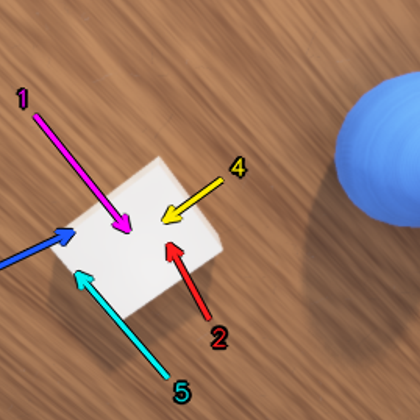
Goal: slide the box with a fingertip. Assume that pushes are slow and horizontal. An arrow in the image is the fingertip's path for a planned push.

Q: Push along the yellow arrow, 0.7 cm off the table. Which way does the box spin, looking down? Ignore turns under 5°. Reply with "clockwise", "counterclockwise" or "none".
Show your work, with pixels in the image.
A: The push goes from (220, 180) to (165, 220).
In the image, it goes mostly left.
The center of mass is at (137, 240).
The push's line passes through the center of mass.
Pushing left, through the center of mass, slides it with almost no turn.
Answer: none
